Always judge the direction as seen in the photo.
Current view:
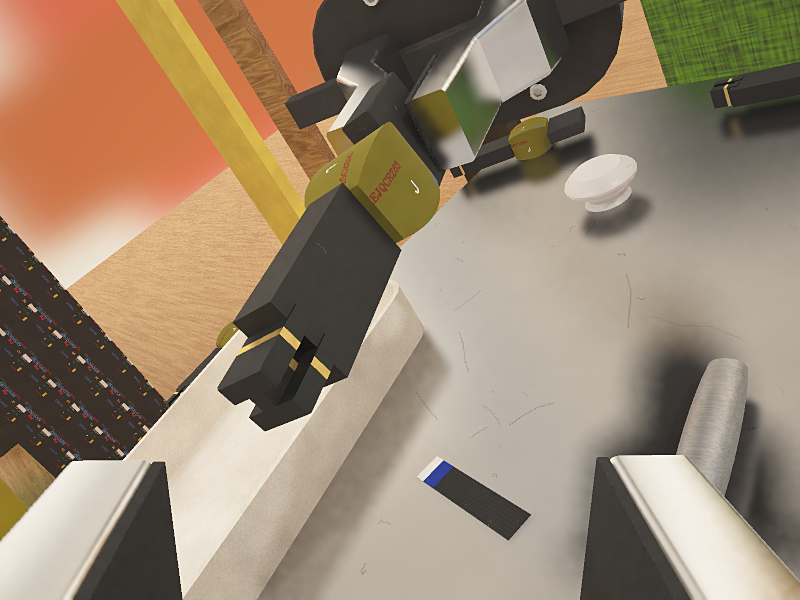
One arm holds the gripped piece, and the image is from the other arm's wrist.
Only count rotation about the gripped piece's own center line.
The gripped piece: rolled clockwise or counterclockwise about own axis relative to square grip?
Counterclockwise
